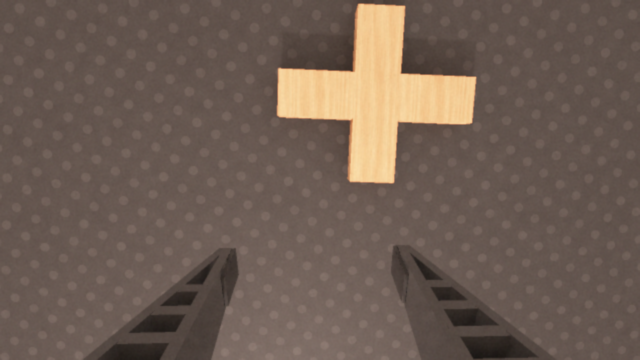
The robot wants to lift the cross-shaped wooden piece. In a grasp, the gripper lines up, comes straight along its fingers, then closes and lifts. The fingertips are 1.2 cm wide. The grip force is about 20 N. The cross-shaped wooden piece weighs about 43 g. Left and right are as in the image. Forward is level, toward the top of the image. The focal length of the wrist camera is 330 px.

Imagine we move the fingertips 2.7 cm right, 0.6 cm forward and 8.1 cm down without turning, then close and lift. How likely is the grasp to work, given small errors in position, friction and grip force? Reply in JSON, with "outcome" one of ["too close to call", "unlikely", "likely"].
{"outcome": "unlikely"}

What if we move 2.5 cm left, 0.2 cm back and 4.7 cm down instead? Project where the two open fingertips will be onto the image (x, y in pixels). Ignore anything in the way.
(209, 233) and (322, 232)
